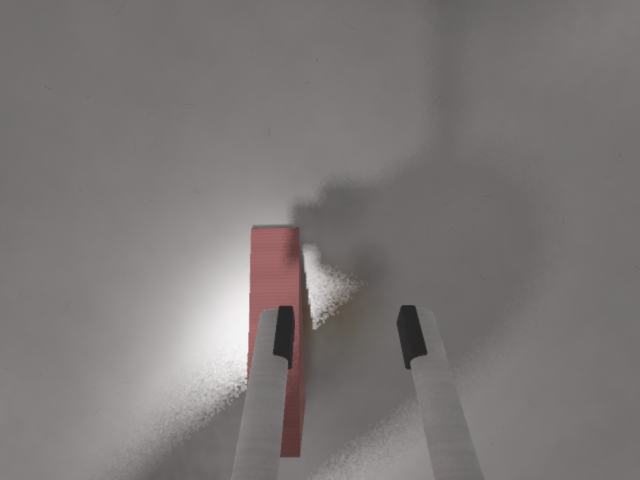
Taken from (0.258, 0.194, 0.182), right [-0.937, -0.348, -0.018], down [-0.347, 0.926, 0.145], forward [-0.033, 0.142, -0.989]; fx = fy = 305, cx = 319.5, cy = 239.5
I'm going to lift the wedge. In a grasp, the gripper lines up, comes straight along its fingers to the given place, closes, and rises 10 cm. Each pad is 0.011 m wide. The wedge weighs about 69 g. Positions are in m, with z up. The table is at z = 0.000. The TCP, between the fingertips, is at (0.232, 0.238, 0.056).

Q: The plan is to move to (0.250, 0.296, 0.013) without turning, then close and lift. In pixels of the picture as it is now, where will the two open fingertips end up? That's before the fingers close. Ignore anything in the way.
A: (240, 361) and (315, 361)

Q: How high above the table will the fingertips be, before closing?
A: 0.013 m

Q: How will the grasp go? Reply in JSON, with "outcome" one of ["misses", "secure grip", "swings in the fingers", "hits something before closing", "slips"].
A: {"outcome": "secure grip"}

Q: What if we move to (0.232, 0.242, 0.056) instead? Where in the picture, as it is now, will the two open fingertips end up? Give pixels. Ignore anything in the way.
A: (292, 321) and (395, 321)

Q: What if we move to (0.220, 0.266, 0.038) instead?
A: (301, 358) and (390, 358)
